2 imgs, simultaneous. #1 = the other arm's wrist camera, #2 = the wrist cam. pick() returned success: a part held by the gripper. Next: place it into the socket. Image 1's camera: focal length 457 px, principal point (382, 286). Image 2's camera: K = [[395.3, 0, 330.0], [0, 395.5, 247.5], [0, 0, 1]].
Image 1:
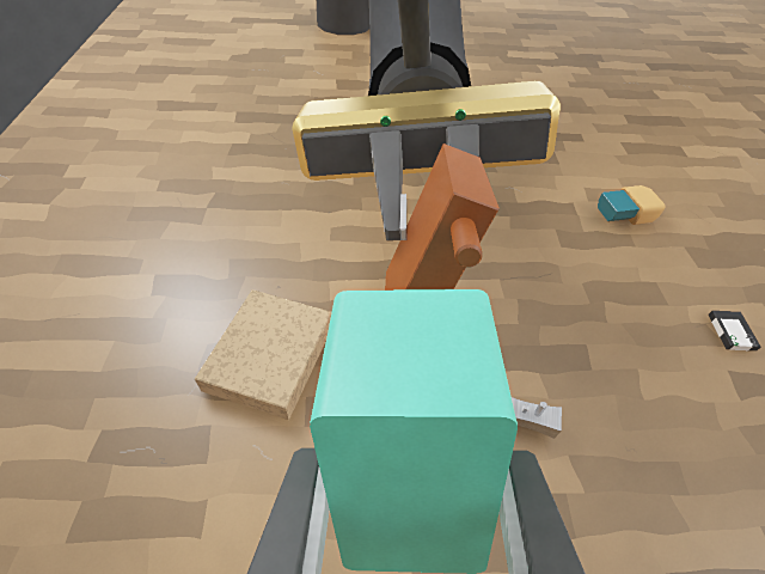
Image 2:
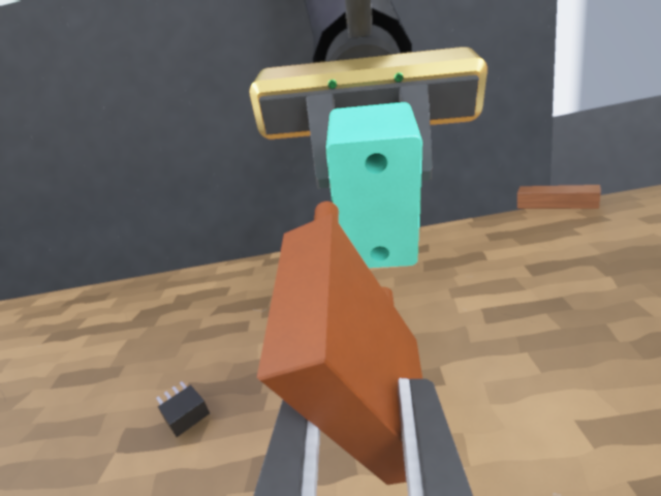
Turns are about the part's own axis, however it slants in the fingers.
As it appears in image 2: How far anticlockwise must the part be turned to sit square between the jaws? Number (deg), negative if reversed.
-25.4
